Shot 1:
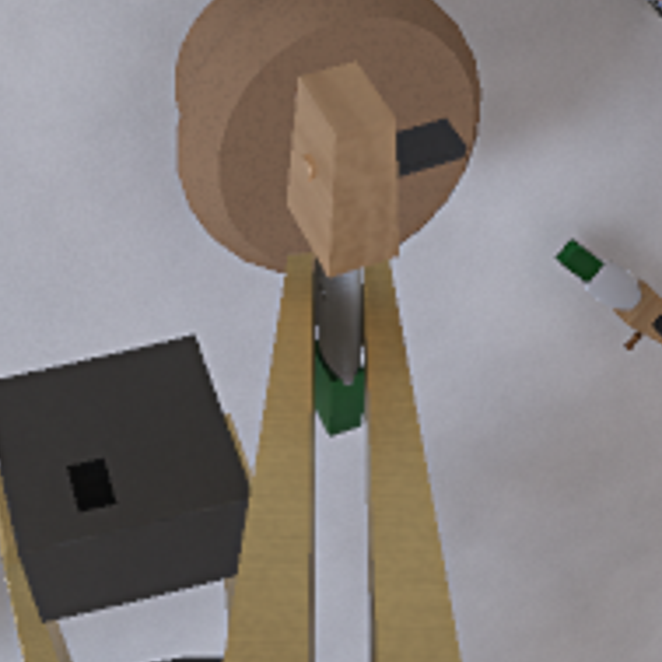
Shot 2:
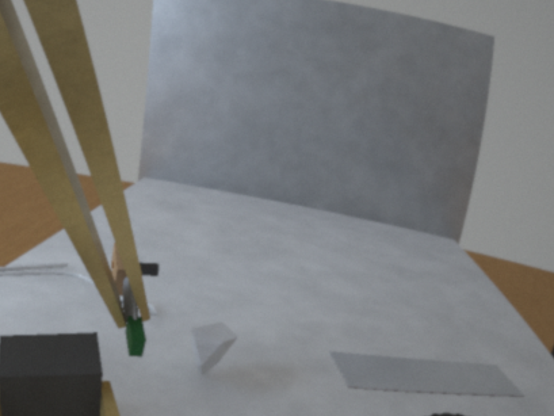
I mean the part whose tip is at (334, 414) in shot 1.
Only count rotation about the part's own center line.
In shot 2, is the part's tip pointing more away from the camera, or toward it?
Toward
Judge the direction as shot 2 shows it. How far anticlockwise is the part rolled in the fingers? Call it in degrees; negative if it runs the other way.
-23
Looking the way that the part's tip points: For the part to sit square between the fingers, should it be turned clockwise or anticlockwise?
Clockwise
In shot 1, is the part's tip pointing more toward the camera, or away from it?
Away
